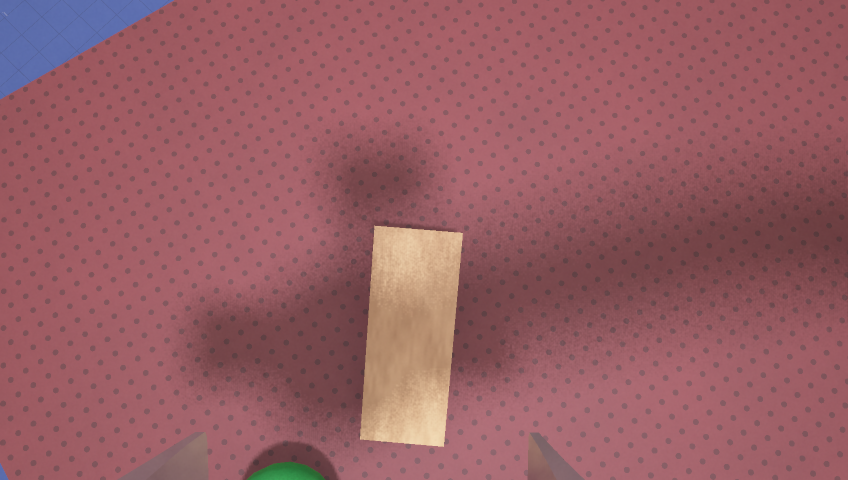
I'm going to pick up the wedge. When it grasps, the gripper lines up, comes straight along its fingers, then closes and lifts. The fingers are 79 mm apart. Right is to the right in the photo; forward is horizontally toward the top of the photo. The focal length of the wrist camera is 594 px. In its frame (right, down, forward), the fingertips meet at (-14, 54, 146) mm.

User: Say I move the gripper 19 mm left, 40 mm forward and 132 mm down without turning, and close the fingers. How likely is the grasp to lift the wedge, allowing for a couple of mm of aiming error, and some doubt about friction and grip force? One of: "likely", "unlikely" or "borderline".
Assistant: unlikely

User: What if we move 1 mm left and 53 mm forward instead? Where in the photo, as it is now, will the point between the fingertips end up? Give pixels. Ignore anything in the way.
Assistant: (366, 247)

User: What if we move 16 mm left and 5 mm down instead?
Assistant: (305, 454)

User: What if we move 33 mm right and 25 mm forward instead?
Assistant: (498, 353)

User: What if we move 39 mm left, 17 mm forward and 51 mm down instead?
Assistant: (268, 374)

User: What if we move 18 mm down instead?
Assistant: (373, 445)
